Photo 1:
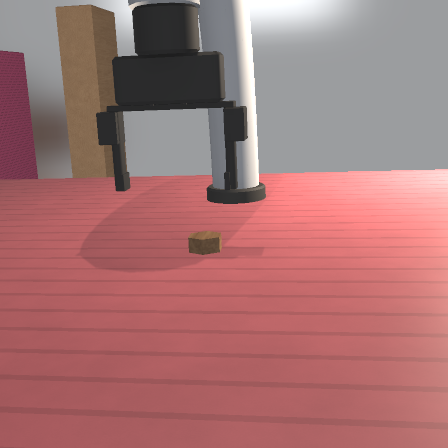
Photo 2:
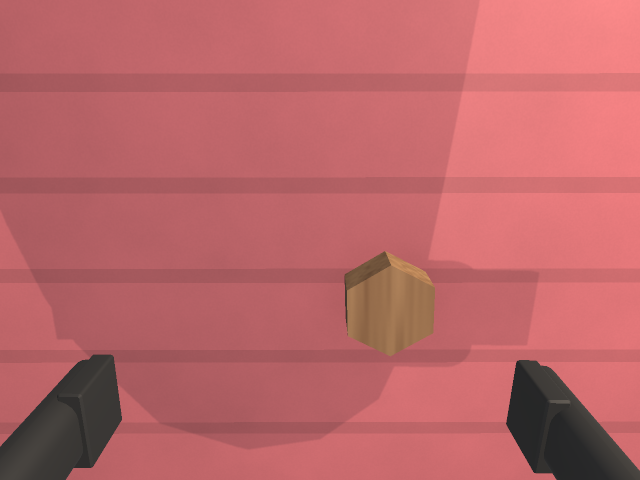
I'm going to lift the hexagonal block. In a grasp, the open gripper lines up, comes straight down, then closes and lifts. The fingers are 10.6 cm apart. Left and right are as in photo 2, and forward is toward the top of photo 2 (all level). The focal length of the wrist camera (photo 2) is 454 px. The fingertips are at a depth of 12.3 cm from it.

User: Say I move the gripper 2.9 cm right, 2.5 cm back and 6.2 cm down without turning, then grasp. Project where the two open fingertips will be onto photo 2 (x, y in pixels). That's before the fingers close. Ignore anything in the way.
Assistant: (258, 349) and (511, 352)

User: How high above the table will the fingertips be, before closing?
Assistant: 0.4 cm

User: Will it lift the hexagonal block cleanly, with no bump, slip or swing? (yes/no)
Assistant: no

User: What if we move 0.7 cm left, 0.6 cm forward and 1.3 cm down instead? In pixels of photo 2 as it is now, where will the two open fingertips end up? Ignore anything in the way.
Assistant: (109, 344) and (470, 349)

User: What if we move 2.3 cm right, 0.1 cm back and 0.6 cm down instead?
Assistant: (210, 379) and (584, 384)

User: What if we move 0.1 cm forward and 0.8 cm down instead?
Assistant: (130, 368) and (498, 373)

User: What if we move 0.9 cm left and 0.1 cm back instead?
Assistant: (86, 389) and (477, 394)
